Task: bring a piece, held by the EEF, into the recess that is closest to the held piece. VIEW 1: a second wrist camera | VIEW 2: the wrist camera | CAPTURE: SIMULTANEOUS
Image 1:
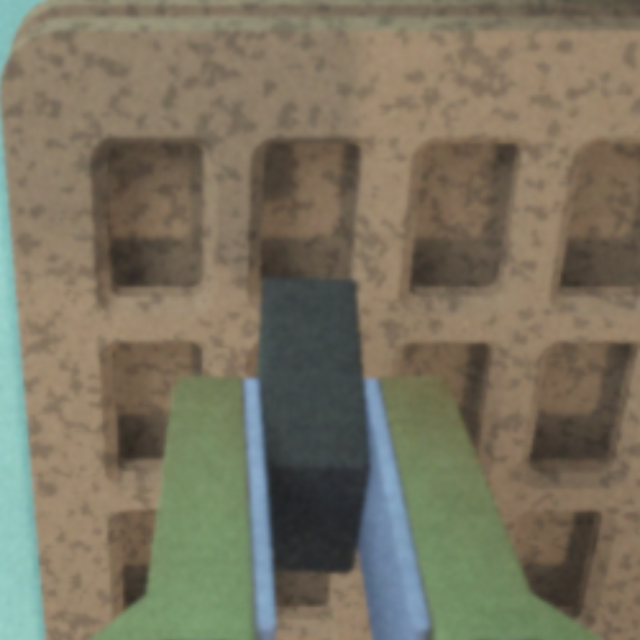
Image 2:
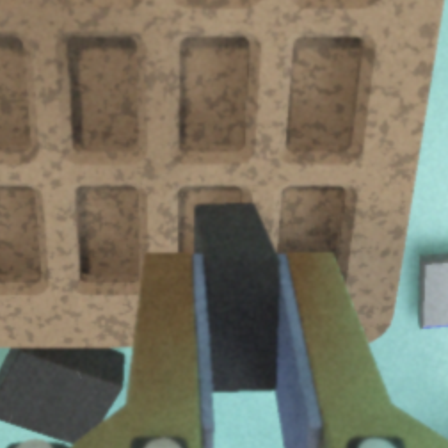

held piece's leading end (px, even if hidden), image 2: (224, 260)
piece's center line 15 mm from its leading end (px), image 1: (307, 436)
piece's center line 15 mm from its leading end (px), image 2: (234, 295)
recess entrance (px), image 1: (310, 230)
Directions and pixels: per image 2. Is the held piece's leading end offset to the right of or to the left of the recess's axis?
right
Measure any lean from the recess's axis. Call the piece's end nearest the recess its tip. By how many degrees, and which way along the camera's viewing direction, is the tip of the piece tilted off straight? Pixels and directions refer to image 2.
15° away from the camera
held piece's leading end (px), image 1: (304, 335)
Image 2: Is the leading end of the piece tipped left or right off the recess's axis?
left
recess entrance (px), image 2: (209, 241)
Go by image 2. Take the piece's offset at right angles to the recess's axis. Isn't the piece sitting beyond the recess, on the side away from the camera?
No
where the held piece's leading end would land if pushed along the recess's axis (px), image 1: (295, 270)
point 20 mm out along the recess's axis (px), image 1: (324, 317)
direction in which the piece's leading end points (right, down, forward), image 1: [0.04, -0.68, 0.73]
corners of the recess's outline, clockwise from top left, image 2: (178, 190), (243, 190), (238, 288), (177, 288)
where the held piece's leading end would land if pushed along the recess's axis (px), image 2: (219, 215)
